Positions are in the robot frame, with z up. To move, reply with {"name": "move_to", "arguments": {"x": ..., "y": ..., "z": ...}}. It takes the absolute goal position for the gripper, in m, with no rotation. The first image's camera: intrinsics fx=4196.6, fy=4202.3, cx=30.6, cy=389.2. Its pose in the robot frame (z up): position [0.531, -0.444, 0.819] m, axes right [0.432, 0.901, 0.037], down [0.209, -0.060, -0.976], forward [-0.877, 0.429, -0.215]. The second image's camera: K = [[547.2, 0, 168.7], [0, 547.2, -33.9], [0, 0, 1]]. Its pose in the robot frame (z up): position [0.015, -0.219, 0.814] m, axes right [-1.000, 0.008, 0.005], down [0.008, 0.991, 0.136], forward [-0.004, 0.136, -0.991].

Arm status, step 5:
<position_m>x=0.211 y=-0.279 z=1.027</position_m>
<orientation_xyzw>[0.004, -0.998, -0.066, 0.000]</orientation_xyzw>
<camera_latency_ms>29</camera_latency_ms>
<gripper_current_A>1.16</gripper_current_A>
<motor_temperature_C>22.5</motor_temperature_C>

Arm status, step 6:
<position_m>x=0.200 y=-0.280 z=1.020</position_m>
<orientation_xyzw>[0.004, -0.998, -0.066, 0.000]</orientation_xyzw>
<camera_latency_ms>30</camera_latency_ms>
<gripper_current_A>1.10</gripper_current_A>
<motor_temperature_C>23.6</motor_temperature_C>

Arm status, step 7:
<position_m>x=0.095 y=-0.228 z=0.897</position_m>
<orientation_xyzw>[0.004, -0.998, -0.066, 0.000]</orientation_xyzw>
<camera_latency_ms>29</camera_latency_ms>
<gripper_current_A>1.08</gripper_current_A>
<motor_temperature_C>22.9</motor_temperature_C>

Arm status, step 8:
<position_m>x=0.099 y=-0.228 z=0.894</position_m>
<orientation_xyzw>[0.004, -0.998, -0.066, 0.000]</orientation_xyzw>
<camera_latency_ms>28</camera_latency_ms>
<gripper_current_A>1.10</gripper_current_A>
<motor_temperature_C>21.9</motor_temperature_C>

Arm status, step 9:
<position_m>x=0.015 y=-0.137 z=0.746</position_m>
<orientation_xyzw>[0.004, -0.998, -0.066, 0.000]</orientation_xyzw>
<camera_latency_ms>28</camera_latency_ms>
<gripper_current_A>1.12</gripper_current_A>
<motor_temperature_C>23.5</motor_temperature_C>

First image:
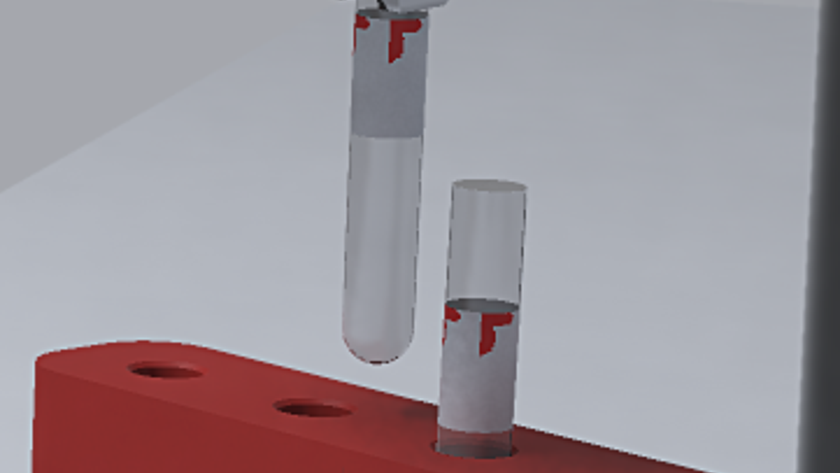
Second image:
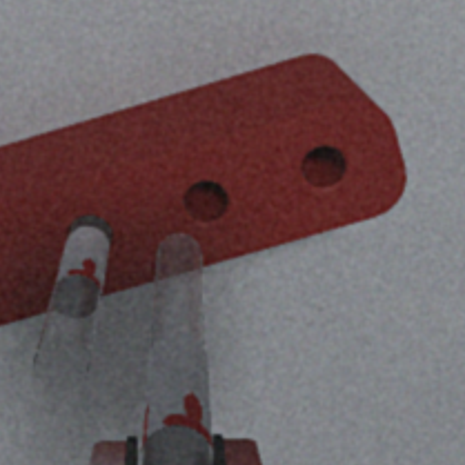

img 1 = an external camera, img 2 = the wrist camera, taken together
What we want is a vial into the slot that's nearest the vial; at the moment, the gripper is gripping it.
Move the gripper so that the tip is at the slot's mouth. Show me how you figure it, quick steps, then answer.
Now at x=0.015 y=-0.137 z=0.746
Move by x=-0.007 y=-0.006 z=-0.008
x: 0.015 - 0.007 = 0.008
y: -0.137 - 0.006 = -0.143
z: 0.746 - 0.008 = 0.738
Answer: {"name": "move_to", "arguments": {"x": 0.008, "y": -0.143, "z": 0.738}}

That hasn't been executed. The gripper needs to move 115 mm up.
{"name": "move_to", "arguments": {"x": 0.015, "y": -0.137, "z": 0.861}}

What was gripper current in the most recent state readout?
1.12 A

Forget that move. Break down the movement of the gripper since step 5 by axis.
x=-0.196 y=0.142 z=-0.281
